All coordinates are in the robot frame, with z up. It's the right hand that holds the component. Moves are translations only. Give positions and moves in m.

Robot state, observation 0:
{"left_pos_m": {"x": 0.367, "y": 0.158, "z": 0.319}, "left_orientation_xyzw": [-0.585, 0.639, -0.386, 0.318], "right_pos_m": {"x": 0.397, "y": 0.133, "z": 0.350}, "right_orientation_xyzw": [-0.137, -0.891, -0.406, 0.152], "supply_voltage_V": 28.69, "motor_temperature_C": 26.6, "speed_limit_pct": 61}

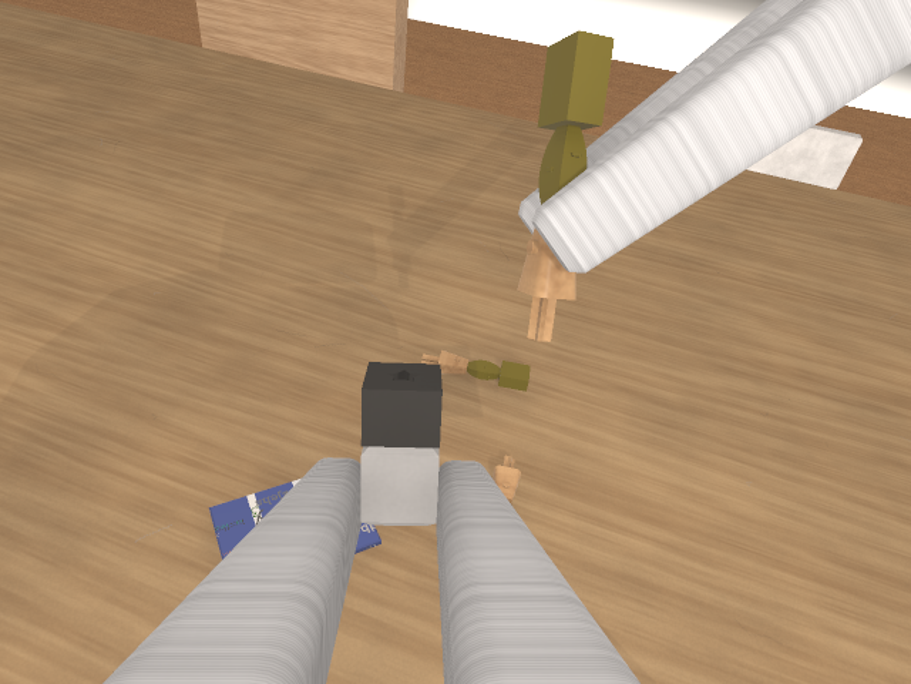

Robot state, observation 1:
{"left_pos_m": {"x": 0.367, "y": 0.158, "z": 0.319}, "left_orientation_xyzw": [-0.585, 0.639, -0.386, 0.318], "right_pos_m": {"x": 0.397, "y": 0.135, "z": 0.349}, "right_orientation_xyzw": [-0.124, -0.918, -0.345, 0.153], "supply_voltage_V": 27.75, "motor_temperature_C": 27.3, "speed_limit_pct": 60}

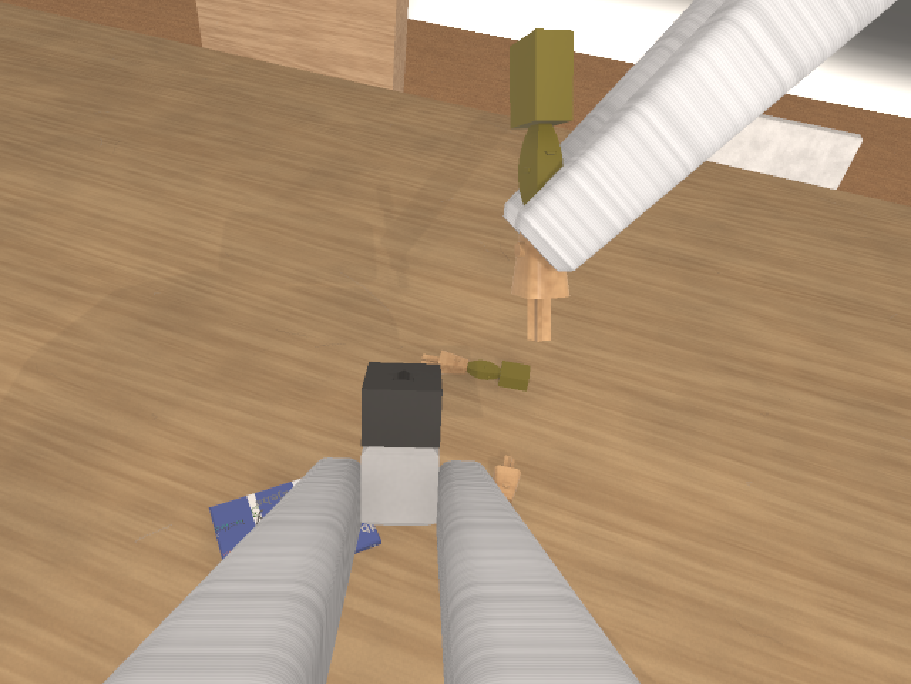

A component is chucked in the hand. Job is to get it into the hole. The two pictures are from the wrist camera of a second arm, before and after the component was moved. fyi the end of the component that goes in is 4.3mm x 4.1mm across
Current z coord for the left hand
0.319
